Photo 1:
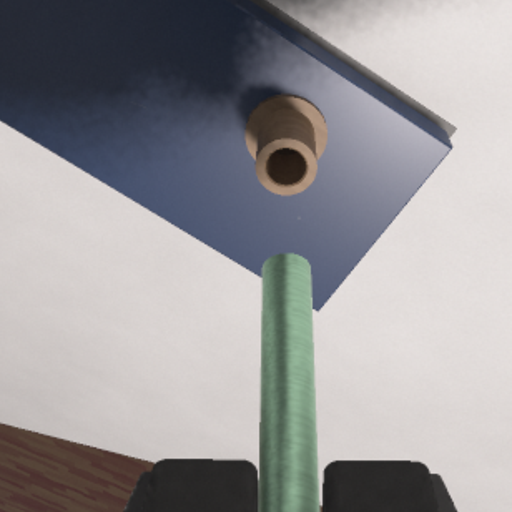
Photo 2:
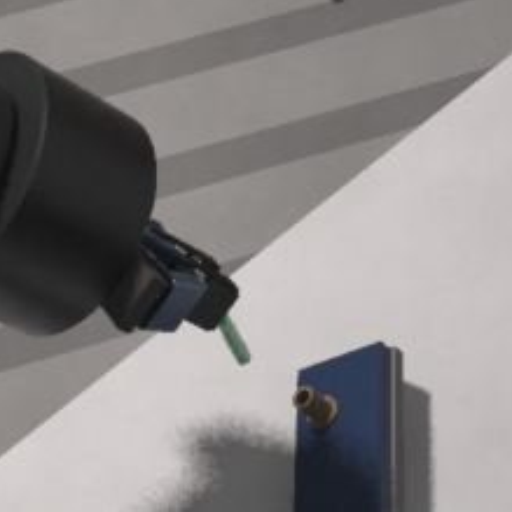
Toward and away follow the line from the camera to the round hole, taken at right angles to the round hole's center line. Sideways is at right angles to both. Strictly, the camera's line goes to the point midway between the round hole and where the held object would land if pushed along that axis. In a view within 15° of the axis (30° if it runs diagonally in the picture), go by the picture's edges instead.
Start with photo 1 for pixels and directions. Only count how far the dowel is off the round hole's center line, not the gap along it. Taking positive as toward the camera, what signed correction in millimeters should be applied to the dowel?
-2 mm
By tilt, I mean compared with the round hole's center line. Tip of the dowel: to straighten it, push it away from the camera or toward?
Away
